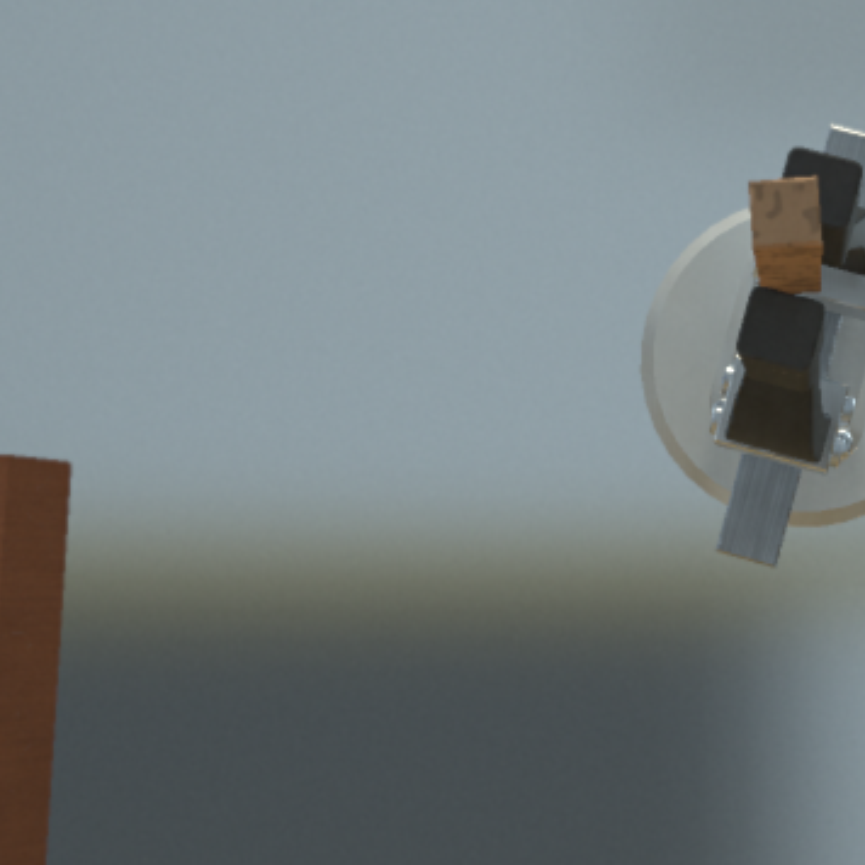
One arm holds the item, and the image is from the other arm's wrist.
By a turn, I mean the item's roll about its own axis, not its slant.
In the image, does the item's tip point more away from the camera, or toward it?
toward
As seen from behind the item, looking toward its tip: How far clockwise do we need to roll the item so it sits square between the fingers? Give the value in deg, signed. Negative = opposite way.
-18.9
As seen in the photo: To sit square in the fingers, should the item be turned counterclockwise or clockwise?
clockwise
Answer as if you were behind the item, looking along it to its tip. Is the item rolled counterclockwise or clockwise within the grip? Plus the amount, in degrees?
18.9° clockwise
